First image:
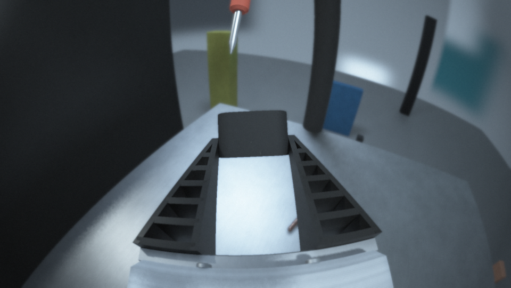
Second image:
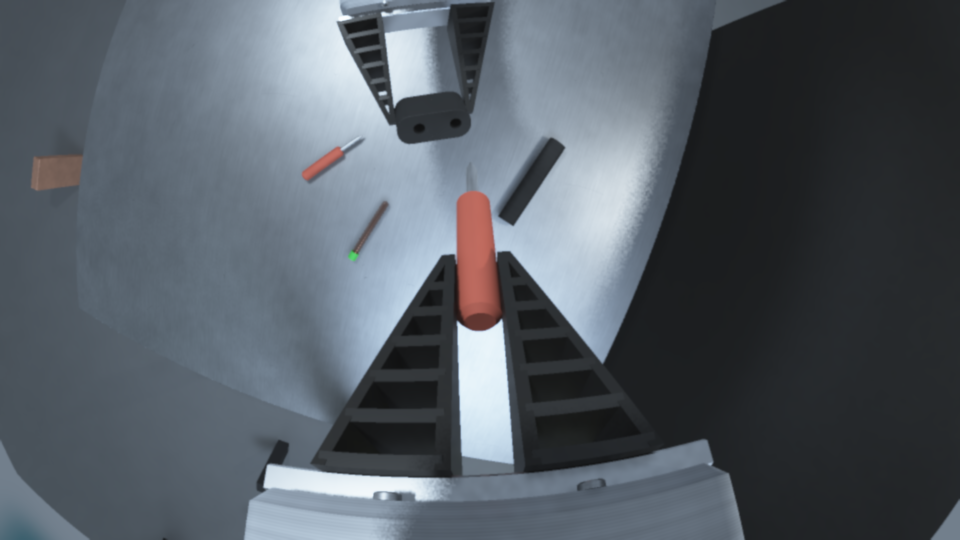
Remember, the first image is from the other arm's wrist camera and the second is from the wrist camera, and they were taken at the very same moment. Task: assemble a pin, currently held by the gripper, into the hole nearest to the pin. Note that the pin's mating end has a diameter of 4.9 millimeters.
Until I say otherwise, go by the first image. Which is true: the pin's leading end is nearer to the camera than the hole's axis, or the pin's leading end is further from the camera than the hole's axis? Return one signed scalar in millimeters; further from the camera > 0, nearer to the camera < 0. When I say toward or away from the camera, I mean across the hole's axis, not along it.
-0.7
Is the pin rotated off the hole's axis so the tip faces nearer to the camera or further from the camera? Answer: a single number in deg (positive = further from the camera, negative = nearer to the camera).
+8
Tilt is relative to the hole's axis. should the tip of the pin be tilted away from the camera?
no
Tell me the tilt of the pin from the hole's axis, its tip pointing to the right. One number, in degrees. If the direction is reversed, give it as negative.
-9
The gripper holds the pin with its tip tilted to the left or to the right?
The tip is tilted to the left.
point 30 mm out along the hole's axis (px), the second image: (467, 154)
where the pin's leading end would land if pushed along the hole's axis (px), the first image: (232, 114)
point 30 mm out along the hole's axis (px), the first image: (231, 65)
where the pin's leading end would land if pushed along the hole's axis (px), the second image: (455, 122)
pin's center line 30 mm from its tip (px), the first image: (238, 13)
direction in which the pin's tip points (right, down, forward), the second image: [-0.04, -0.72, 0.69]
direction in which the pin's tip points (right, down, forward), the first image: [-0.14, 0.98, 0.11]
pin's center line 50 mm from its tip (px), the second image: (474, 234)
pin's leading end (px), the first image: (230, 53)
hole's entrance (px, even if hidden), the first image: (232, 114)
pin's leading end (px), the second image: (470, 162)
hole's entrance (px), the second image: (455, 123)
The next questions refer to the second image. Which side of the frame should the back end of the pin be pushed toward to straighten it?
Right
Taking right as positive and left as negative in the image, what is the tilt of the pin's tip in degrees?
8°
